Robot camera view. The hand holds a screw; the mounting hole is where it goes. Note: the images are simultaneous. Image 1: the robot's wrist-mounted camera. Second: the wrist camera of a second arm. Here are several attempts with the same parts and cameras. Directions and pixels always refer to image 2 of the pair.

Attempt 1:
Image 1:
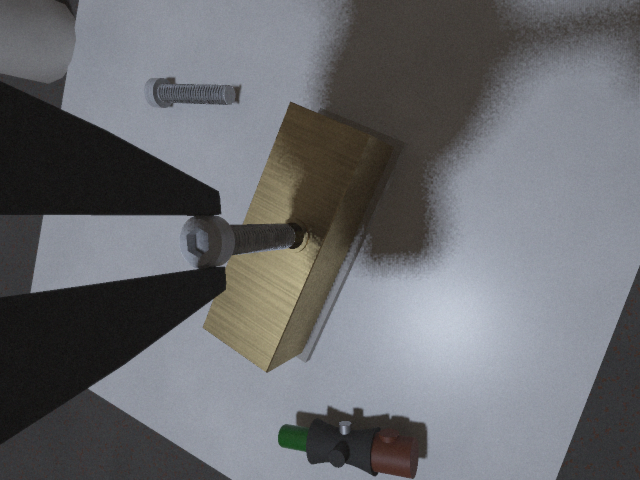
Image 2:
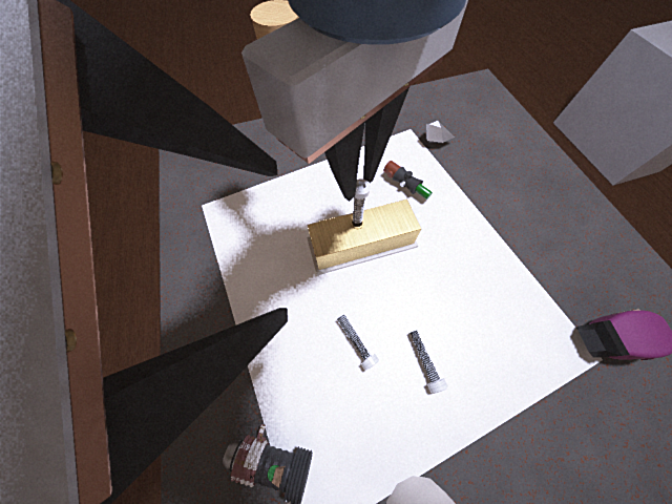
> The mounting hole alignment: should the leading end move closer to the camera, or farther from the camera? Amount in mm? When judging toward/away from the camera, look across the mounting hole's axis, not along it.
0 mm

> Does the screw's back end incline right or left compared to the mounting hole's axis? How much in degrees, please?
0.0°
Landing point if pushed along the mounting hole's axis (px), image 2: (357, 222)
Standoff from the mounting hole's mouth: 6 mm

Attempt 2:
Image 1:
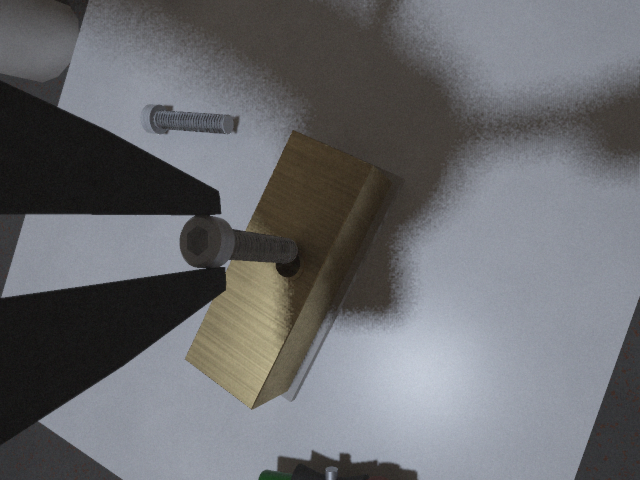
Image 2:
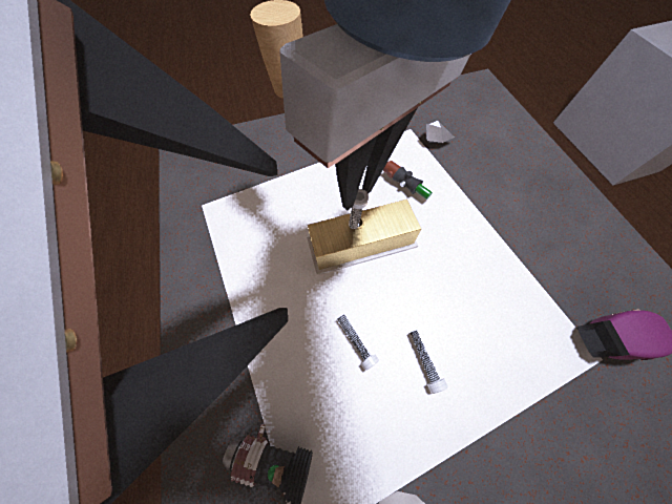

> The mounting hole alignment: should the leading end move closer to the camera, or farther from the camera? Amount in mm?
Farther, 4 mm

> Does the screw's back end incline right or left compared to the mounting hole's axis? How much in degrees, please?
Right, 3.4°
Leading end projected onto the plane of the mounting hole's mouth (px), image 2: (353, 225)
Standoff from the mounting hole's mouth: 1 mm

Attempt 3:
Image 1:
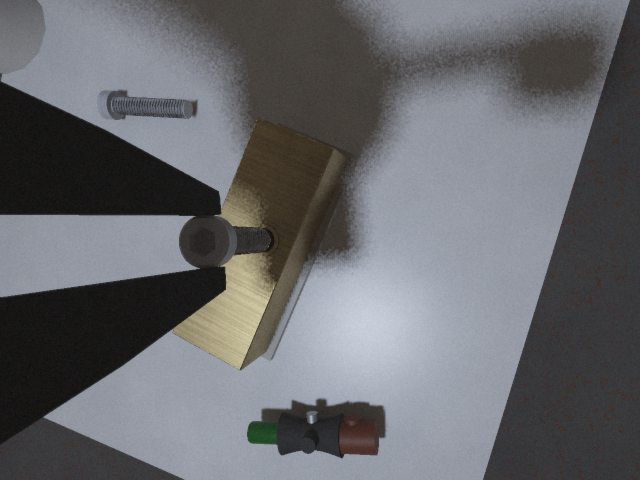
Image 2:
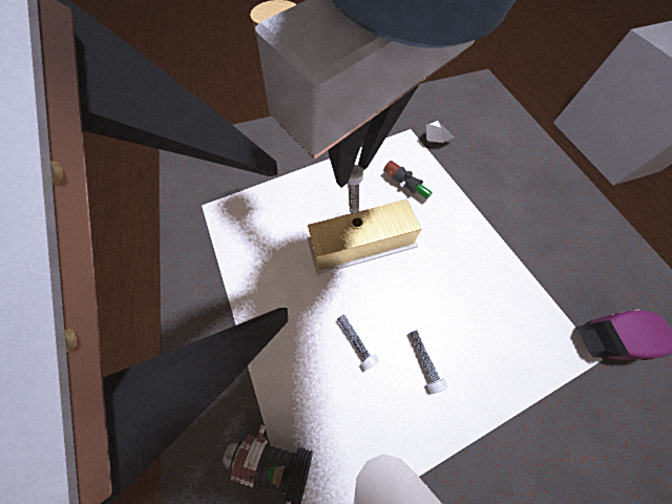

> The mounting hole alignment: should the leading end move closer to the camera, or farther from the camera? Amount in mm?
Closer, 3 mm

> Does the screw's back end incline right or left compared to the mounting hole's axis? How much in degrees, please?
Left, 3.0°
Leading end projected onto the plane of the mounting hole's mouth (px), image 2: (353, 219)
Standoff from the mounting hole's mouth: 17 mm

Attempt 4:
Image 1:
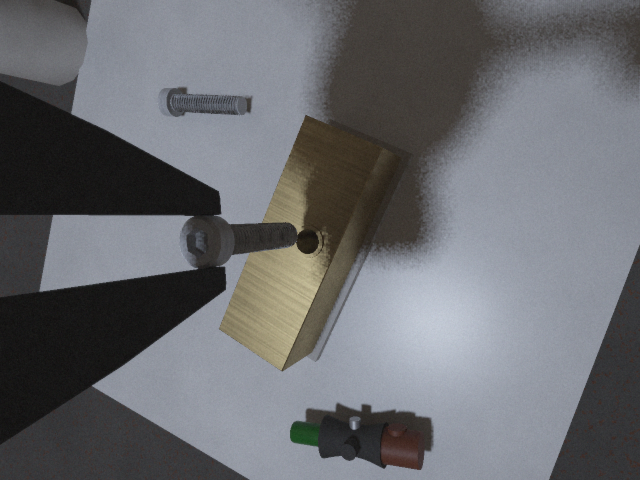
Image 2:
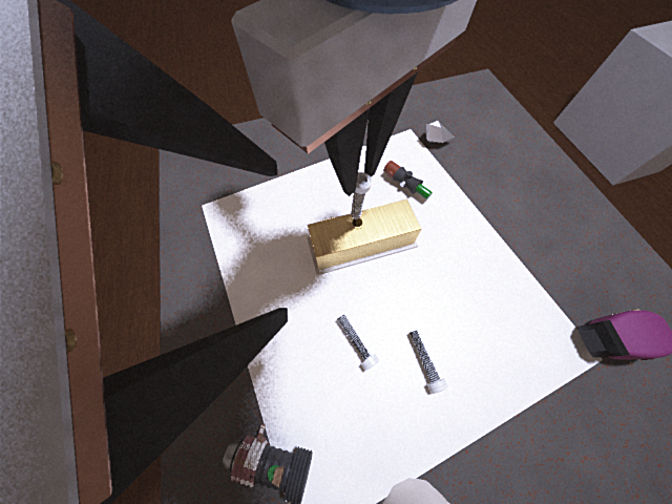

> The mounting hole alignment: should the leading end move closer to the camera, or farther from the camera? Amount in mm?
Farther, 3 mm

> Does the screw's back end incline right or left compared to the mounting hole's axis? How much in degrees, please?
Right, 2.7°
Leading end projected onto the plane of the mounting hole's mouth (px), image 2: (355, 224)
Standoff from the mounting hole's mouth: 18 mm
